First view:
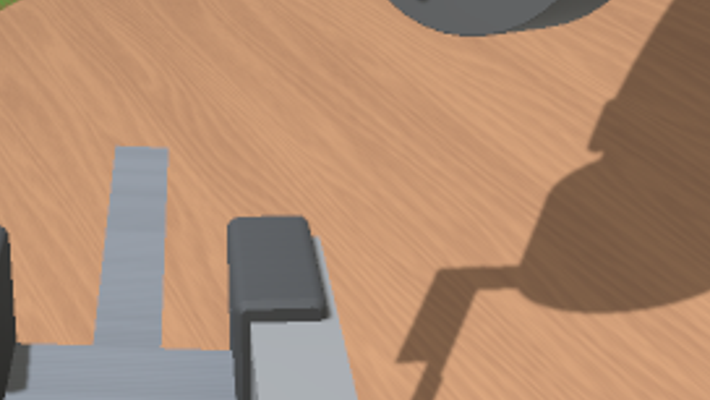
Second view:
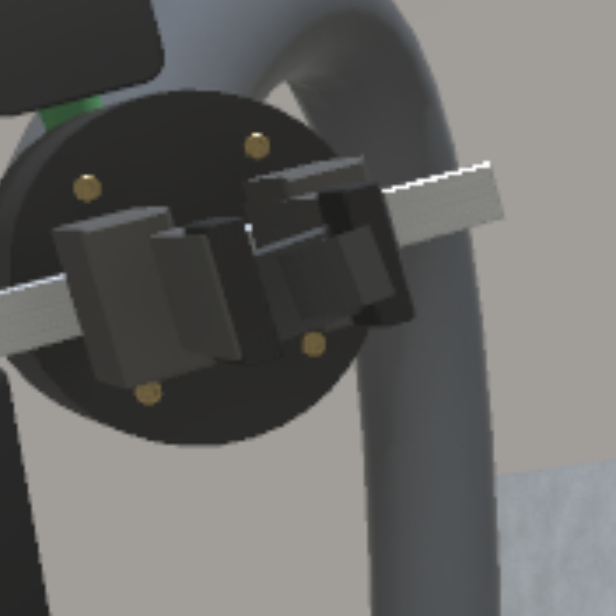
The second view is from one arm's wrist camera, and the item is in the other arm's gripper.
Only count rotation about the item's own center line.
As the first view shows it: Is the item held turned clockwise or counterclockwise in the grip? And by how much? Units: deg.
clockwise, 4°
